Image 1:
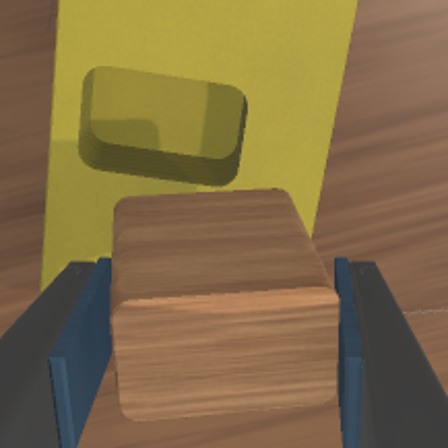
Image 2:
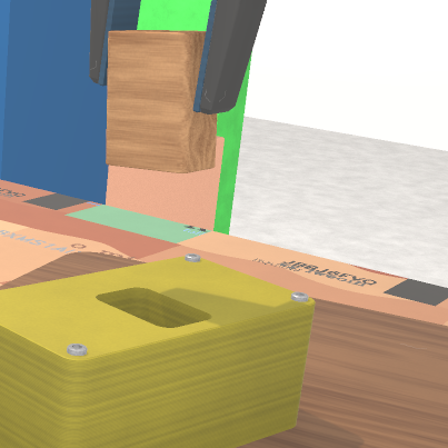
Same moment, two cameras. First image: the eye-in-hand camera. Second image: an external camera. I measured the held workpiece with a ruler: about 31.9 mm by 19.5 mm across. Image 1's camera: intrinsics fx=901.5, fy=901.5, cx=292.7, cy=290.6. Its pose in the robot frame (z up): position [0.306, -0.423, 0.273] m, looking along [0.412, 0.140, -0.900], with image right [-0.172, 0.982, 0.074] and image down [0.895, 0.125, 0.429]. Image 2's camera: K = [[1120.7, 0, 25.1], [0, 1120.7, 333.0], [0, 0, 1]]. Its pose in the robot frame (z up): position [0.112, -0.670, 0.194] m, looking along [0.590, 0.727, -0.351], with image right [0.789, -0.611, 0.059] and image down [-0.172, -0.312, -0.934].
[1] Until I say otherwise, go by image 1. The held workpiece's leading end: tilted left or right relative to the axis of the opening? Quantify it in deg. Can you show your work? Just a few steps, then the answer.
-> Leading end at (205, 242)
30 mm back along its center line: (220, 317)
If it were straight, that would be at (202, 316)
The difference has a component of 18.3 px right
At about 6.57 px/mm, that's 18.3 / 6.57 = 2.8 mm
Its rear end leans asin(2.8 / 30) = 5° that way, so its leading end points left
=> Left, 5 degrees

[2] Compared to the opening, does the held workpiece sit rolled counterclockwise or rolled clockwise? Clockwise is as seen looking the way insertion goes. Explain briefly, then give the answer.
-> Across its leading end, its midline runs from (116, 247) to (291, 236)
Matched to the opening, that would run from (116, 233) to (290, 250)
So it's rolled about 10° counterclockwise
=> Counterclockwise

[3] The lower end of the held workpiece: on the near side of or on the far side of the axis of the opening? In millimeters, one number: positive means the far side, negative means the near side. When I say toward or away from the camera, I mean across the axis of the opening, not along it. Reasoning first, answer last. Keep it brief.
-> Image 1: leading end at (205, 242), opening at (162, 128)
Image 2: leading end at (159, 165), opening at (152, 306)
Let g be the gap along the axis, d the offset away from image 1's camera, and s the offset to the right in image 1
s ≈ 11.0 mm
In image 1 it looks 18.2 mm out along the axis: 0.27 g + 0.96 d - 0.1 s = 18.2
In image 2 it looks 45.3 mm out along the axis: 0.95 g + 0.23 d + 0.22 s = 45.3
Solving: g = 43.2 mm, d = 8.0 mm
=> 8.0
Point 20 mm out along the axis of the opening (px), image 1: (156, 154)
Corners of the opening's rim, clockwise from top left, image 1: (84, 62), (251, 88), (235, 189), (76, 167)
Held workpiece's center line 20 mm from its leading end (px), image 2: (161, 102)
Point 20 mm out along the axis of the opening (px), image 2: (159, 247)
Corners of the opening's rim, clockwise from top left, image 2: (89, 296), (141, 285), (218, 317), (165, 329)
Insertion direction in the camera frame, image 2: [-0.06, 0.93, 0.35]
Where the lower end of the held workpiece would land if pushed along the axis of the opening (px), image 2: (146, 293)
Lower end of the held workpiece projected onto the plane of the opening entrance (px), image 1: (208, 169)

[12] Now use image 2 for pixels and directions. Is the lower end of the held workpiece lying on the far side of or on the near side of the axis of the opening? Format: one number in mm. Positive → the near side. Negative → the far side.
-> -13.3
